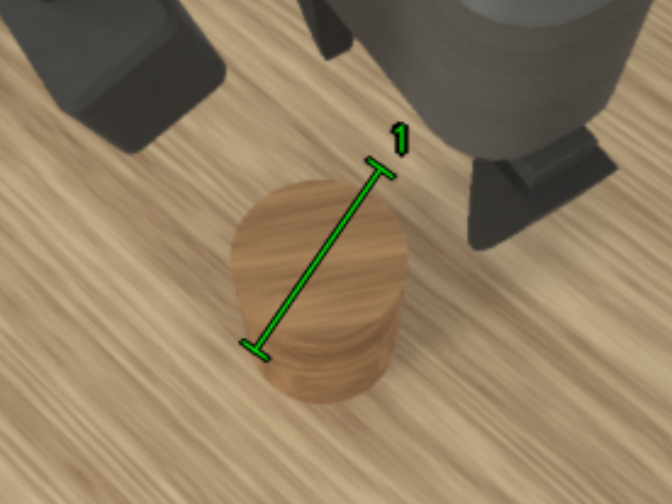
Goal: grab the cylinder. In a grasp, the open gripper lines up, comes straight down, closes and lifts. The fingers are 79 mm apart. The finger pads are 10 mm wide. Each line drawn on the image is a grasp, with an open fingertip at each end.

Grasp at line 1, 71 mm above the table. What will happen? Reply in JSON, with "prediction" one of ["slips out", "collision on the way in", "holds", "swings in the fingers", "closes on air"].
{"prediction": "closes on air"}
